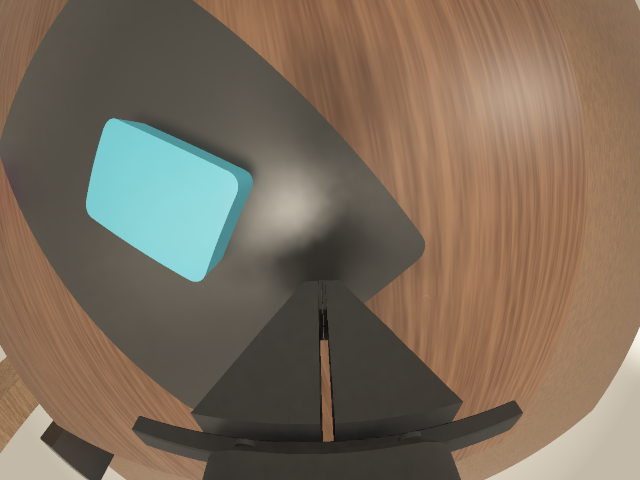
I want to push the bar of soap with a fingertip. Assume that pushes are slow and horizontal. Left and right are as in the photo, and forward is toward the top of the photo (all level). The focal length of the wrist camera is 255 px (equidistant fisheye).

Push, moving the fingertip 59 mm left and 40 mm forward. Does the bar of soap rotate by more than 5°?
No.
